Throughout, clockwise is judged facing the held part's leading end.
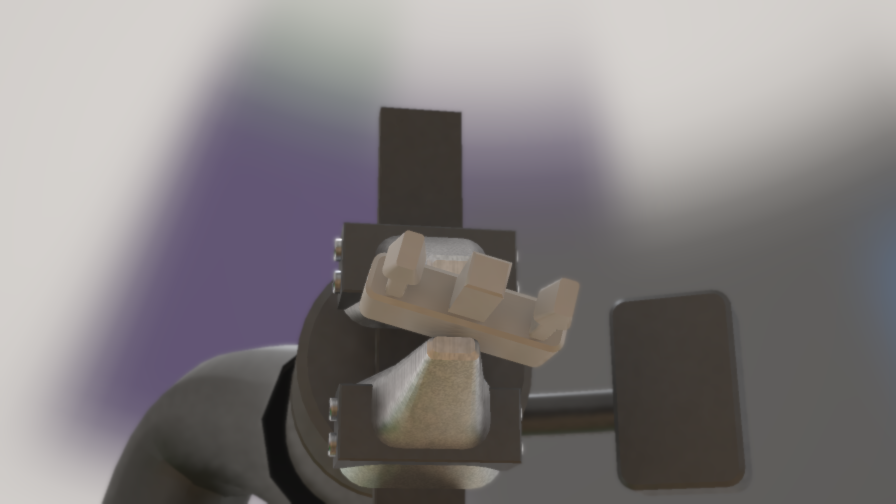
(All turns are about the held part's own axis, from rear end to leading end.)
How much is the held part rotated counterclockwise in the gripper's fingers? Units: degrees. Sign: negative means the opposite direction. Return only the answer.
-15
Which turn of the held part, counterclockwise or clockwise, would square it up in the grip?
counterclockwise
